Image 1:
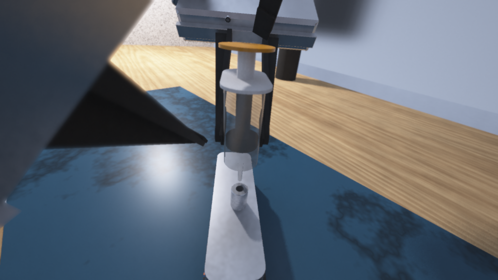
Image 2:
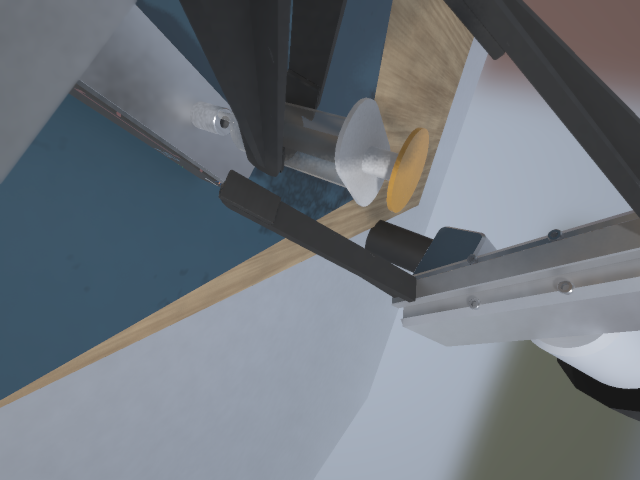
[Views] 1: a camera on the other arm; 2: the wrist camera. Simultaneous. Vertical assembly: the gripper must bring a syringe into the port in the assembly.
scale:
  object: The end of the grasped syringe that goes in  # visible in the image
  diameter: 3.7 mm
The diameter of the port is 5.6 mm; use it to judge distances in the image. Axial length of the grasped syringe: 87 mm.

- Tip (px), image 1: (239,179)
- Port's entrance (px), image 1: (239,188)
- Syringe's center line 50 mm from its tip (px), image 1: (243,116)
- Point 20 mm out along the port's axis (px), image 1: (241,166)
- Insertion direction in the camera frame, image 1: [-0.09, 0.85, 0.53]
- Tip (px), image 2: (220,114)
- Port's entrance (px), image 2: (224,122)
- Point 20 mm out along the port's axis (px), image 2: (258,132)
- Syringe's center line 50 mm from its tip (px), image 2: (315,143)
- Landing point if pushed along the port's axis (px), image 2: (216,113)
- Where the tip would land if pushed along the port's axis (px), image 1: (239,182)
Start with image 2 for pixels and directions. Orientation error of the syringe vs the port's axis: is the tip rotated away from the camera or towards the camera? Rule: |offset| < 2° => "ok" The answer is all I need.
ok
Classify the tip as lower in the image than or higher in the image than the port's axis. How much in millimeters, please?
Higher, 2 mm
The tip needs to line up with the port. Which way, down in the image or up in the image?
Down
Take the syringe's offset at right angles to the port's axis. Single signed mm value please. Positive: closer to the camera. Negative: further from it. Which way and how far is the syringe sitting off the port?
6
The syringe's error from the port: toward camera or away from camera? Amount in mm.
Toward camera, 6 mm.
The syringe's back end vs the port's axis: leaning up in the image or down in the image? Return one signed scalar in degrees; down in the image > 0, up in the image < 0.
1
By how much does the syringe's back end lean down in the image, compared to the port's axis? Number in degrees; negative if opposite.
1
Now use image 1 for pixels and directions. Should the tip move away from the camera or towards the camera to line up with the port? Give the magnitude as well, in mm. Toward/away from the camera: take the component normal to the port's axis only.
Towards, 6 mm
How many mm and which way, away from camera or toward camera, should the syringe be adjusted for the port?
6 mm toward the camera.
